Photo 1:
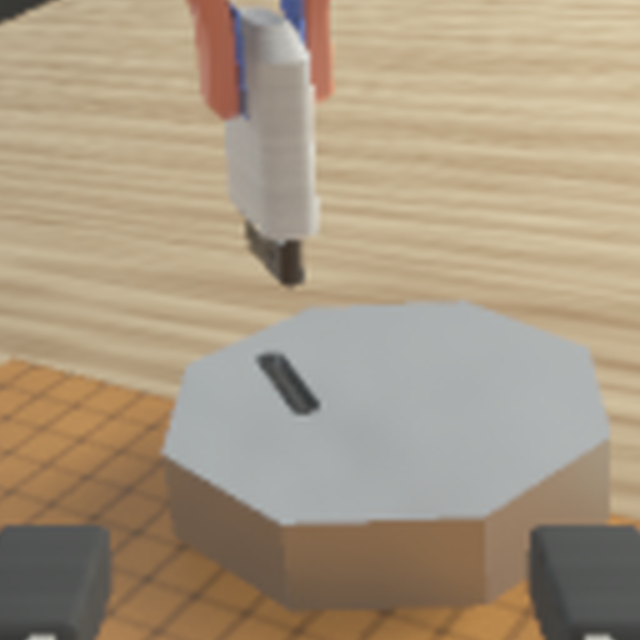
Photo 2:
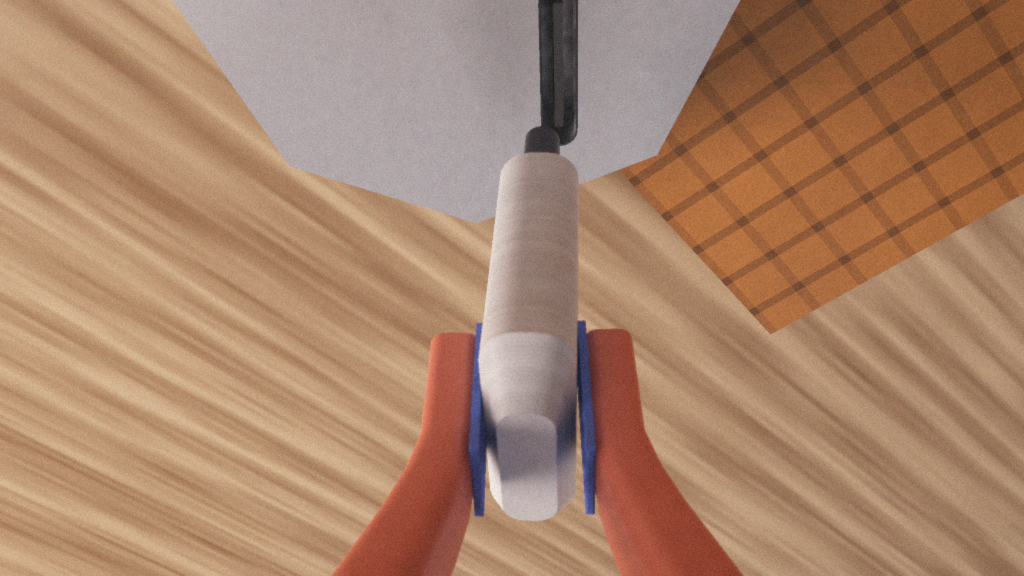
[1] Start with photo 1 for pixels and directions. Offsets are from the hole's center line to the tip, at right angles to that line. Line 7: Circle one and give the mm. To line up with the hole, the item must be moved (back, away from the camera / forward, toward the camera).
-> Forward, toward the camera, 12 mm
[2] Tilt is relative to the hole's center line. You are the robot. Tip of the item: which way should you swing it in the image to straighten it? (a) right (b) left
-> a
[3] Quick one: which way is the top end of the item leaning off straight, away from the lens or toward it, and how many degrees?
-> Away from the lens, 3.5°
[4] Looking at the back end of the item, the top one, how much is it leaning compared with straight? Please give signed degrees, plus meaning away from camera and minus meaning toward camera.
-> +3.5°
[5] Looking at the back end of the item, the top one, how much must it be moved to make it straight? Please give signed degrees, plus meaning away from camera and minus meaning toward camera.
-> -3.5°
